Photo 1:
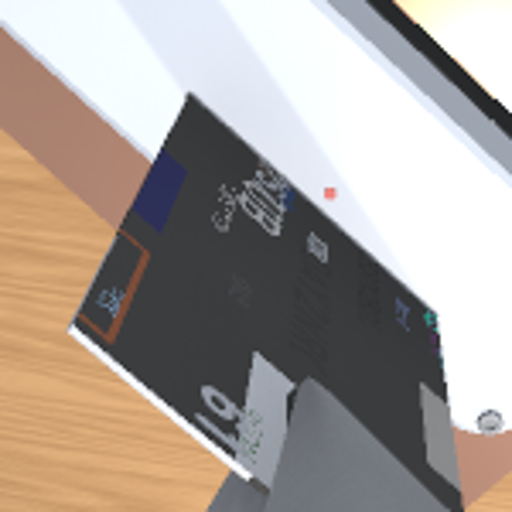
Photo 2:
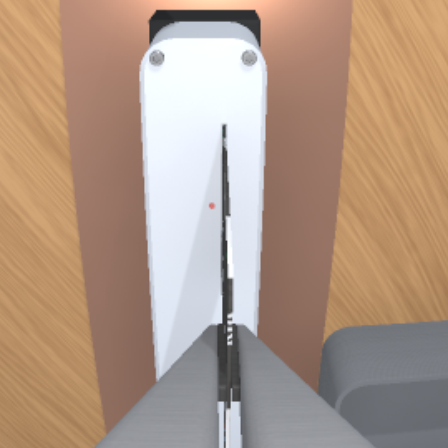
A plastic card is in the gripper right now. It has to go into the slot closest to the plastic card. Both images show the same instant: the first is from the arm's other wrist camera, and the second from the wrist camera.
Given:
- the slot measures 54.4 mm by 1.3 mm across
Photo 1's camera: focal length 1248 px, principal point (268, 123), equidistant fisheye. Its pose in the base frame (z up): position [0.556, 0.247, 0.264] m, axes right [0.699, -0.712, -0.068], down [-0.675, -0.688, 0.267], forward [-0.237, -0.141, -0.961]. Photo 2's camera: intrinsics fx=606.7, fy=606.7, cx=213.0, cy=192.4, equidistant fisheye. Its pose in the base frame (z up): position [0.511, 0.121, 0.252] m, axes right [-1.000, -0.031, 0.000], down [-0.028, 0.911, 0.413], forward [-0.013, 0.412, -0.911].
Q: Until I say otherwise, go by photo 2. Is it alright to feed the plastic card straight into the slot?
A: Yes. It's lined up and straight, so push it straight in.
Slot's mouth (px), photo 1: (314, 209)
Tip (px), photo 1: (315, 210)
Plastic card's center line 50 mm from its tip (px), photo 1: (302, 346)
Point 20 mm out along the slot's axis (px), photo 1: (309, 255)
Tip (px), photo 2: (223, 205)
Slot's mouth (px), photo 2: (223, 205)
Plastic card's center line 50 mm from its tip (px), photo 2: (226, 292)
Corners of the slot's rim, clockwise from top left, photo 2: (221, 127), (226, 127), (224, 275), (221, 275)
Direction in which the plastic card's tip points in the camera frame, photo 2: [0.00, -0.41, 0.91]
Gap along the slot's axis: 0.2 mm
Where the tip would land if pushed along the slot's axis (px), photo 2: (223, 205)
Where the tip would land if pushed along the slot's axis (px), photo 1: (315, 209)
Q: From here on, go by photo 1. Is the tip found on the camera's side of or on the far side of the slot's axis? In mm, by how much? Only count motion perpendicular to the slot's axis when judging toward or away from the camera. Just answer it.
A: Far side, 0.1 mm
